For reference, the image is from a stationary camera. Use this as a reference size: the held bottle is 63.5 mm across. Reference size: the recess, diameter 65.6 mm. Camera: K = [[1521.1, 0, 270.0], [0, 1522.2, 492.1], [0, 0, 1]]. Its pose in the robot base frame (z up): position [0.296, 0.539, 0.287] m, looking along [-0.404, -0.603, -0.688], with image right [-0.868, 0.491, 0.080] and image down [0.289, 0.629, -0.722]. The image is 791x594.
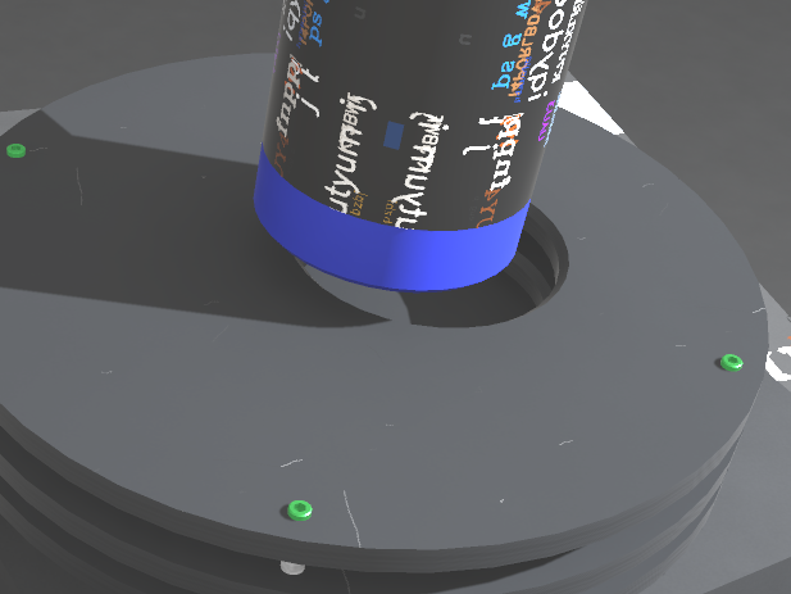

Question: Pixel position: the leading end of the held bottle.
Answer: (384, 222)

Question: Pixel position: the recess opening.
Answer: (428, 240)

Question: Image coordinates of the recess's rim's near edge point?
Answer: (416, 319)

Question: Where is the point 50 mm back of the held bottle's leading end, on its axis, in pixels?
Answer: (428, 22)

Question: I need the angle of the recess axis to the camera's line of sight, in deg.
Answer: 57 degrees

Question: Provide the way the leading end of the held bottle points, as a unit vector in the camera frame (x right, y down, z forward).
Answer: [-0.14, 0.75, 0.64]

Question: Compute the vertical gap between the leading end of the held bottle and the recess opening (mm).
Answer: 9.2 mm

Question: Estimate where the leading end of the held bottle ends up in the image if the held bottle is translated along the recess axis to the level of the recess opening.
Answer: (379, 254)

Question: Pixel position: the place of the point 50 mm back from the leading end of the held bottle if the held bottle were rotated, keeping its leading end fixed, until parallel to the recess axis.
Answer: (415, 26)

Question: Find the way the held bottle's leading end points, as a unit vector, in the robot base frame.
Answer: [0.08, 0.02, -1.00]

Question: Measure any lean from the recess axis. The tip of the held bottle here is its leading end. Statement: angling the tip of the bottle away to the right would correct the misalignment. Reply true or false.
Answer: true

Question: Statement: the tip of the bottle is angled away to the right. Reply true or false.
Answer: false

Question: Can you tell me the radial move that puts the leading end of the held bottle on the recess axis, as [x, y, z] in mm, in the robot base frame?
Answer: [-14.3, -0.2, 0.0]

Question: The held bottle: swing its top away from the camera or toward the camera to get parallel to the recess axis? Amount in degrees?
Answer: toward, 4 degrees

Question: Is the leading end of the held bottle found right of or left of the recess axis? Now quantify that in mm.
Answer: left, 11.1 mm

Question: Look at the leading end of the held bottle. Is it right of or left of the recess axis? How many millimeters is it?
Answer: left, 11.1 mm

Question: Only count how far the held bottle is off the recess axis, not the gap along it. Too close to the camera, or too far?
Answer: Too close.

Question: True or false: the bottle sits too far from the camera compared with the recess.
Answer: False

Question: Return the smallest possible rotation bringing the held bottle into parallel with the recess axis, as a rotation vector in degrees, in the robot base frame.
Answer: [-1, 5, 0]

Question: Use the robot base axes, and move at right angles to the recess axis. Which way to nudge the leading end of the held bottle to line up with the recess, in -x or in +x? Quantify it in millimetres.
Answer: -x, 14.3 mm
